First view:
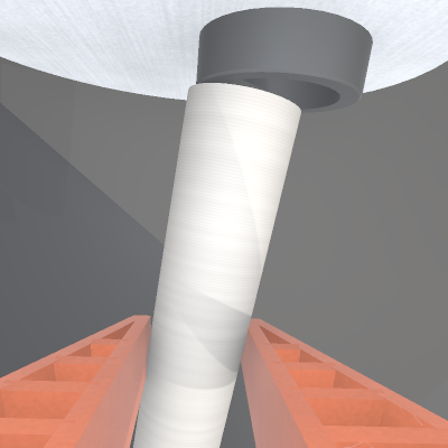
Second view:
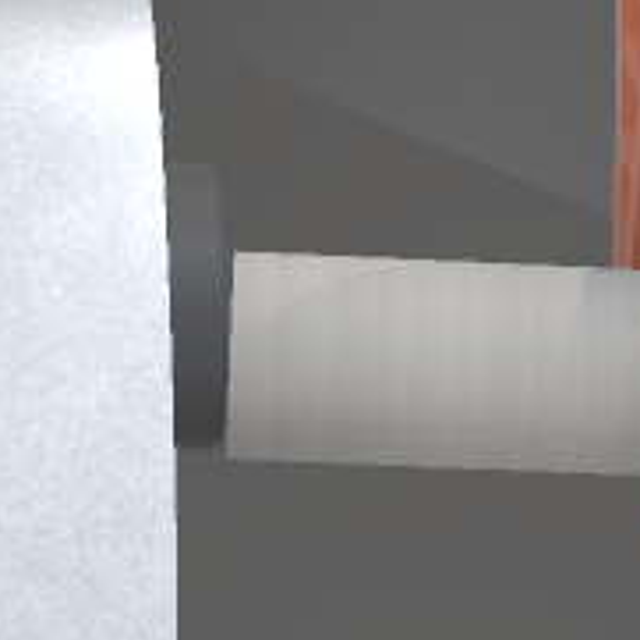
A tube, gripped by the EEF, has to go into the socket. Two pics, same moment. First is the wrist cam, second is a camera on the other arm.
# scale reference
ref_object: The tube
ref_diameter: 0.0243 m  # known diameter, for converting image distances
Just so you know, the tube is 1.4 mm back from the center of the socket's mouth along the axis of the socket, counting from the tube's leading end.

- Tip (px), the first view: [244, 103]
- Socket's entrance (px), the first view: [276, 96]
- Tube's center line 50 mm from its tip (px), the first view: [200, 323]
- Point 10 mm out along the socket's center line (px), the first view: [269, 149]
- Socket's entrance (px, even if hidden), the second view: [215, 308]
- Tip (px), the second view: [230, 355]
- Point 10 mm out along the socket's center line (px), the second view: [299, 306]
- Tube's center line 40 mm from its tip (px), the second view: [568, 369]
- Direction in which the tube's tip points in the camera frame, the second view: [-1.00, -0.04, -0.05]
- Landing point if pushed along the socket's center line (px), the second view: [218, 355]
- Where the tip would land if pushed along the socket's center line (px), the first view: [245, 95]

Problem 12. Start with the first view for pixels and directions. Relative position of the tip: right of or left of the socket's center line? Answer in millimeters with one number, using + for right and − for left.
-6.5

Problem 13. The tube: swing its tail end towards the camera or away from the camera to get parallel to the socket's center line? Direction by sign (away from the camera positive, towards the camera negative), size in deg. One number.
+1

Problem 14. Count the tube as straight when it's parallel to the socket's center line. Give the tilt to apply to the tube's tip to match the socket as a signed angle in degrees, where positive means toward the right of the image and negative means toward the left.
-6°

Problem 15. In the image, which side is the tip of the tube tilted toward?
Right
